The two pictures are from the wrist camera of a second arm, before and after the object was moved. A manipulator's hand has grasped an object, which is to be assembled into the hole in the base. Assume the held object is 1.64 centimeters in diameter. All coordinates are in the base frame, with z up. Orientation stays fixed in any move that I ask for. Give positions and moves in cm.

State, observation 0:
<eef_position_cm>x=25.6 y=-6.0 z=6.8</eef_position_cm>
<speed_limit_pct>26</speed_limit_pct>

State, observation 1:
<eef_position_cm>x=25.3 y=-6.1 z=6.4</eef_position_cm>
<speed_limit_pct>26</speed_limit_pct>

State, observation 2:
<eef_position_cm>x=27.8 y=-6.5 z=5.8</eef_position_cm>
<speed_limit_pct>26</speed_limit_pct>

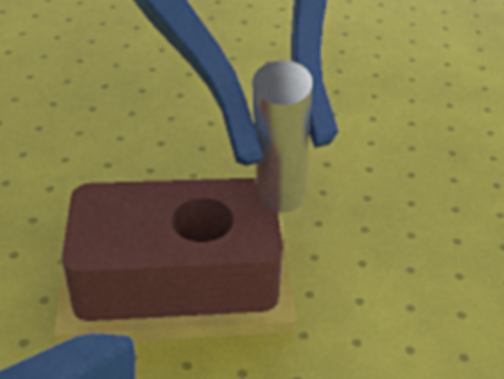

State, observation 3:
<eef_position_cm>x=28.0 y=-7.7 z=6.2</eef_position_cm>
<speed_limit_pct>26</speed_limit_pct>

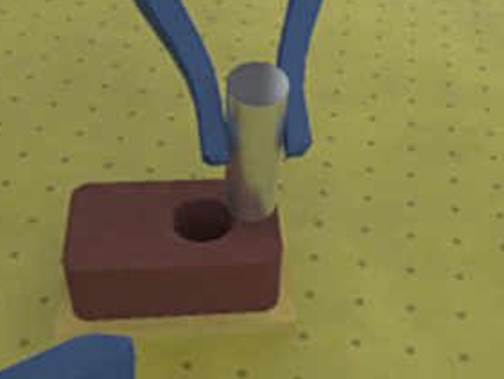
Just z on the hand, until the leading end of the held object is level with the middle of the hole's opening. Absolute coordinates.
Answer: x=28.0 y=-7.7 z=5.6
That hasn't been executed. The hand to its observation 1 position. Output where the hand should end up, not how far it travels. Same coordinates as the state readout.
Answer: x=25.3 y=-6.1 z=6.4
